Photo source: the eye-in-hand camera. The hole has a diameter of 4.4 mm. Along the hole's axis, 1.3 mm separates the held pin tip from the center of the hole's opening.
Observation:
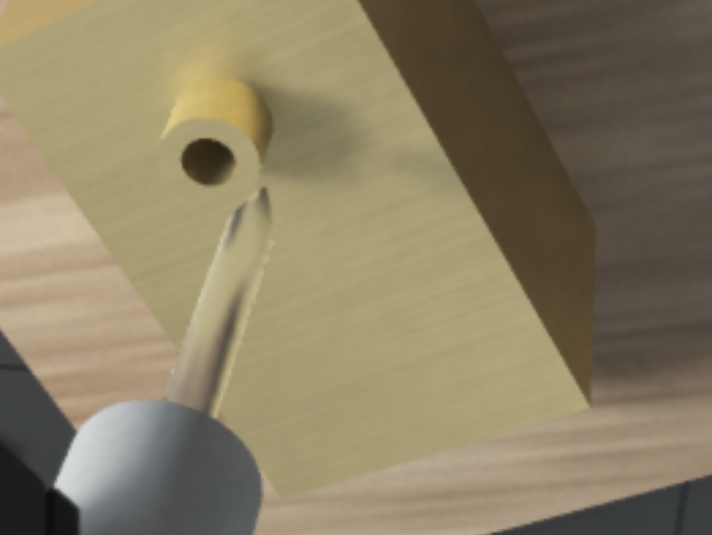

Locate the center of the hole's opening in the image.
(208, 162)
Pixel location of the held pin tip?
(264, 190)
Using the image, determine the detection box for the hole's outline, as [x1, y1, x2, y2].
[181, 138, 236, 186]
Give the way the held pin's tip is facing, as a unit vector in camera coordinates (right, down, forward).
[0.25, -0.58, 0.77]
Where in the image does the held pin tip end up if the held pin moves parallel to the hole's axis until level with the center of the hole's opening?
(267, 181)
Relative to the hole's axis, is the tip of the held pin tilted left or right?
Right
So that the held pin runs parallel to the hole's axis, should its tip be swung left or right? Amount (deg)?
Left, 2 degrees
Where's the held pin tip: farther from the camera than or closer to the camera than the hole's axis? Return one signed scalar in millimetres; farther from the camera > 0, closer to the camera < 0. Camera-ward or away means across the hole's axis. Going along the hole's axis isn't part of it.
0
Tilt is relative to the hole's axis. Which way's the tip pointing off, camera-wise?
Away from the camera.
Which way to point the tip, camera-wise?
Toward the camera.
